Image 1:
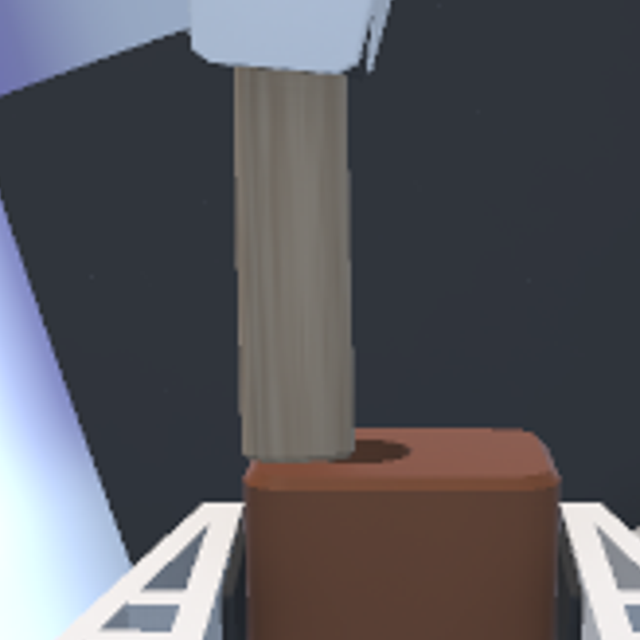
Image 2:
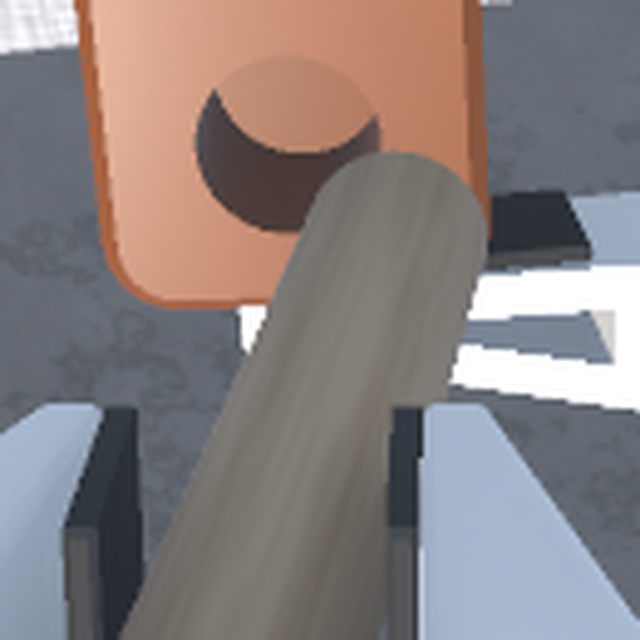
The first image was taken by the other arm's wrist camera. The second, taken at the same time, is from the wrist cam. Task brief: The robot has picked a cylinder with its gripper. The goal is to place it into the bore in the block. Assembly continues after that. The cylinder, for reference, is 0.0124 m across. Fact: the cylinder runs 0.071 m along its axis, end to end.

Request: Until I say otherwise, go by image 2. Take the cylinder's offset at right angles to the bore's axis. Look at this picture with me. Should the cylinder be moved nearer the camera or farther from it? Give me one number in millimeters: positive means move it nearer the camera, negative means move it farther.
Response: +5.0 mm

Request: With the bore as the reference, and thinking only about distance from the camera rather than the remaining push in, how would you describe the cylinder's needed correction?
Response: Closer to the camera

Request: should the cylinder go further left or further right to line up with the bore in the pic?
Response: further left

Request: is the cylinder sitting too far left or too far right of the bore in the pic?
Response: too far right

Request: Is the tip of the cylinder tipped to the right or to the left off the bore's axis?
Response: Right

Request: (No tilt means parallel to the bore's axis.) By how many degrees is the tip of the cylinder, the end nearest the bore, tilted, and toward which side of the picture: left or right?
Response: 7.2° to the right

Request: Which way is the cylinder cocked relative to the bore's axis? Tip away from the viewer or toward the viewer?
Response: Toward

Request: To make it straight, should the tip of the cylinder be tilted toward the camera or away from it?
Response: The tip should be tilted 2.4° away from the camera.

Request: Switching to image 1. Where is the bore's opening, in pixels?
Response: [356, 451]

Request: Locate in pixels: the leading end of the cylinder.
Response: [298, 458]

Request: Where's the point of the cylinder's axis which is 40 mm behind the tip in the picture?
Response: [290, 92]

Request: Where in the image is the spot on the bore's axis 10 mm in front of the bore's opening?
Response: [356, 364]

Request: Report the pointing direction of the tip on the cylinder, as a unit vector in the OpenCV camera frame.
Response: [0.02, 0.99, 0.11]

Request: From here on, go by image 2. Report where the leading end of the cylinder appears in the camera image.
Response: [400, 232]

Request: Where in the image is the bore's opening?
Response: [288, 146]

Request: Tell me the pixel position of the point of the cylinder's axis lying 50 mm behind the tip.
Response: [263, 609]

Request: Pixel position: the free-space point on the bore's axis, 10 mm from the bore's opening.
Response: [281, 199]

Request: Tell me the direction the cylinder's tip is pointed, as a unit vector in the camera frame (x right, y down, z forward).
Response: [0.13, -0.49, 0.86]

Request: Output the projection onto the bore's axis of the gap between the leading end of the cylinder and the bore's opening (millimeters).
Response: 0.9 mm

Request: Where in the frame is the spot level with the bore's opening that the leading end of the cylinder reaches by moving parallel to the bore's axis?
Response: [400, 227]

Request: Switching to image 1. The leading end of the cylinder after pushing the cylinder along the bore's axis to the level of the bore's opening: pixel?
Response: [298, 465]

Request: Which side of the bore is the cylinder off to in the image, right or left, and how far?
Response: Left, 6.5 mm

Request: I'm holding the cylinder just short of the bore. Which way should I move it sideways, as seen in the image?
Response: Right.

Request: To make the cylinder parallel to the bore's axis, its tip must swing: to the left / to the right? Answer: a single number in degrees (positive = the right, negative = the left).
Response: -0.9
